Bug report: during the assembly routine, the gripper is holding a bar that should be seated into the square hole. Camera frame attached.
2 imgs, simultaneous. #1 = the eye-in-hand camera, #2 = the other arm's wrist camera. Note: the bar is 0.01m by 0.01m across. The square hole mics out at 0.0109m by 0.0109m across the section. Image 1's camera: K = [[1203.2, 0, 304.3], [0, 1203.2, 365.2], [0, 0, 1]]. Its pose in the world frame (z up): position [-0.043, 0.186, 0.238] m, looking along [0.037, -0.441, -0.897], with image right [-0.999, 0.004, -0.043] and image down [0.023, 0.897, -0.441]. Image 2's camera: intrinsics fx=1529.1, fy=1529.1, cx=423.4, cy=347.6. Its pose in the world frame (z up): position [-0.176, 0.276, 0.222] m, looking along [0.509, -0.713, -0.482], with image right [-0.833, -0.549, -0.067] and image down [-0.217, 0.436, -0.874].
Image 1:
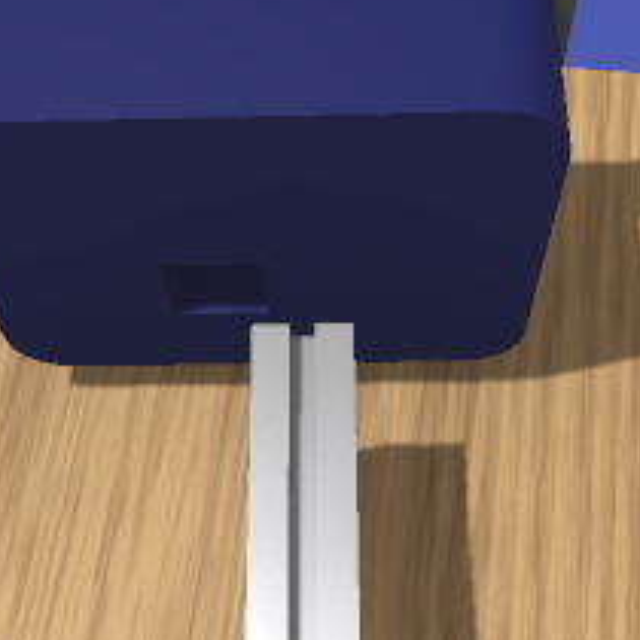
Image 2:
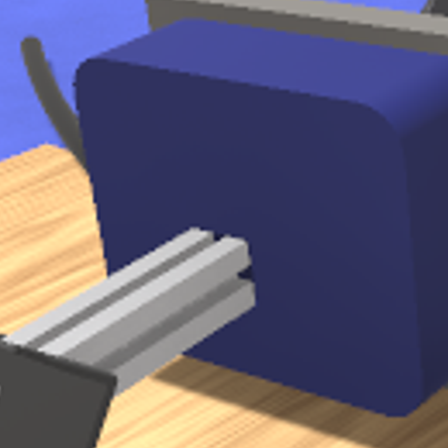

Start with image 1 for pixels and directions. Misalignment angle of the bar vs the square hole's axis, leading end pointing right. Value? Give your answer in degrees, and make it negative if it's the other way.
0
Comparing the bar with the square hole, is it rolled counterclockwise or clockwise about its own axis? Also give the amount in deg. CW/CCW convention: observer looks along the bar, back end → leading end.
0°
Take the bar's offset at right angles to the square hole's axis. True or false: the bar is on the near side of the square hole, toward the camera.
True
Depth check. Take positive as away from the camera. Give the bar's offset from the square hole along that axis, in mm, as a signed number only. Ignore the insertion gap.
-8.0
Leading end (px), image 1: (304, 346)
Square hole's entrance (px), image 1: (216, 289)
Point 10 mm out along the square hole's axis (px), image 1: (212, 370)
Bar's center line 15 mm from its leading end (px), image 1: (305, 485)
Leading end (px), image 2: (224, 266)
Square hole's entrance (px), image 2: (225, 266)
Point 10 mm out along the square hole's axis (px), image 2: (181, 293)
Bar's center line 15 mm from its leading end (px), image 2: (153, 310)
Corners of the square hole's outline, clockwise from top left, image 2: (193, 227), (248, 240), (257, 305), (203, 290)
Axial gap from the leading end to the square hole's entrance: 11.0 mm
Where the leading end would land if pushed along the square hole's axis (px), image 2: (272, 237)
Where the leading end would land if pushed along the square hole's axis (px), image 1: (305, 255)
